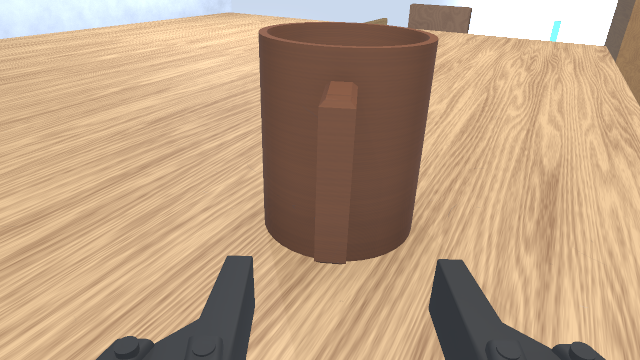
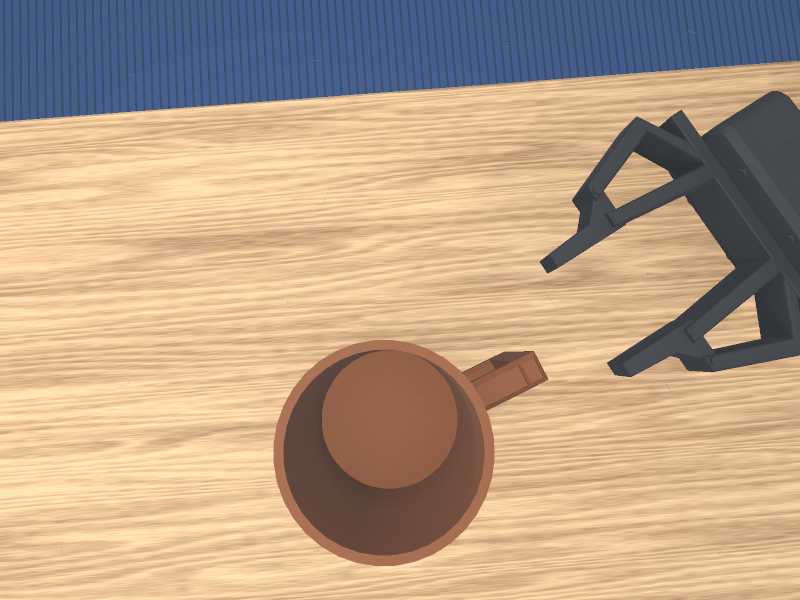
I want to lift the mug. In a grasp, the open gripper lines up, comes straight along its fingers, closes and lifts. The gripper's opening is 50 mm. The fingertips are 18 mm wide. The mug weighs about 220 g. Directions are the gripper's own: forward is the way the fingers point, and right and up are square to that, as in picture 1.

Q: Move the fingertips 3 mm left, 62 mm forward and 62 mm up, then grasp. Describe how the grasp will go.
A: The fingers miss it, and close on air.

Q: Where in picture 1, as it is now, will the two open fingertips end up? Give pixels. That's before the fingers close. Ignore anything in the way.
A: [261, 21] and [406, 25]

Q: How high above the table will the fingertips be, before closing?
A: 102 mm

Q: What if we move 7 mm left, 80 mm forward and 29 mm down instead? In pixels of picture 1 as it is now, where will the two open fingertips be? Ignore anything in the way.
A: [262, 219] and [368, 221]

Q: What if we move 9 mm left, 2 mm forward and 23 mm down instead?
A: [226, 338] and [389, 340]

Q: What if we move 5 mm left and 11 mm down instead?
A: [239, 312] and [411, 314]

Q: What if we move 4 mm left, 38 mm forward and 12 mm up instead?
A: [255, 181] and [400, 184]

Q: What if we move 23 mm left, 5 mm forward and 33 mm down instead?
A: [188, 352] and [343, 354]
